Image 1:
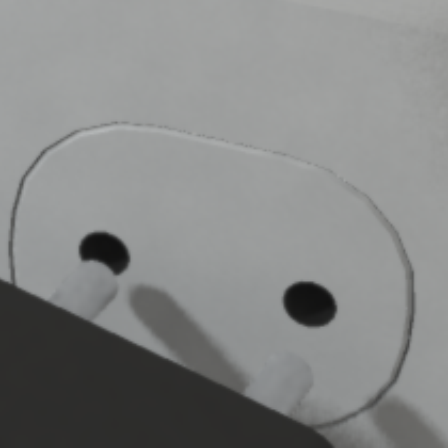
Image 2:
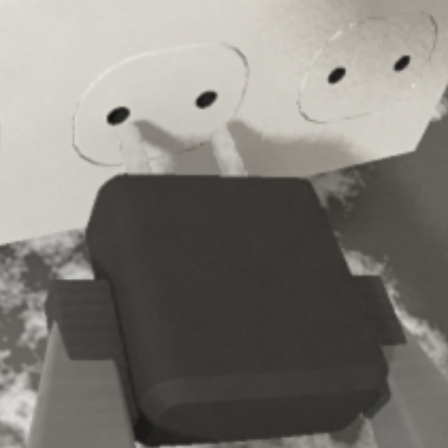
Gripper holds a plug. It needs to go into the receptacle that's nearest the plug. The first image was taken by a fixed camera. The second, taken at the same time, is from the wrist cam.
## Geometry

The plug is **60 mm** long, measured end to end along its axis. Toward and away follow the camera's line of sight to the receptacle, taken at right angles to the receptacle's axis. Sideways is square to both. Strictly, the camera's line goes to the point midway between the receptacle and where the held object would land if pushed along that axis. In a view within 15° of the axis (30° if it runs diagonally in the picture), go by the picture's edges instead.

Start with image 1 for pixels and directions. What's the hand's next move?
Tilt the plug's rear end 10° to the right, pivoting on its leading end. Turn it 7° anticlockwise, as seen from its rear end. Move the plug 1.6 mm nearer to the camera. Then guide it straight in.
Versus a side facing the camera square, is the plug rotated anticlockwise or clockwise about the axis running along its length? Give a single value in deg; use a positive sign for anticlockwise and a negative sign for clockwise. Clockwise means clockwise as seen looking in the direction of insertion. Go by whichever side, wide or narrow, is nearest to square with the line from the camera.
19
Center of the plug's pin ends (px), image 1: [193, 324]
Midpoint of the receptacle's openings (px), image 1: [205, 278]
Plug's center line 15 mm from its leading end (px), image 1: [129, 400]
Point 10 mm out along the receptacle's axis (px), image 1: [182, 337]
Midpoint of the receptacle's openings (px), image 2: [163, 107]
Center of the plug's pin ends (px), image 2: [173, 132]
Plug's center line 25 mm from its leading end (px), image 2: [209, 234]
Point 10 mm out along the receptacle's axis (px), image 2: [184, 144]
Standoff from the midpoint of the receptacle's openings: 5.2 mm
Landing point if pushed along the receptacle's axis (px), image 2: [162, 113]
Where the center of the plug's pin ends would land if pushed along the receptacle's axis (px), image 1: [205, 294]
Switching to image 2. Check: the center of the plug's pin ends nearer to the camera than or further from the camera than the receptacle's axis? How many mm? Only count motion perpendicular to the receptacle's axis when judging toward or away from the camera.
Further, 1.5 mm
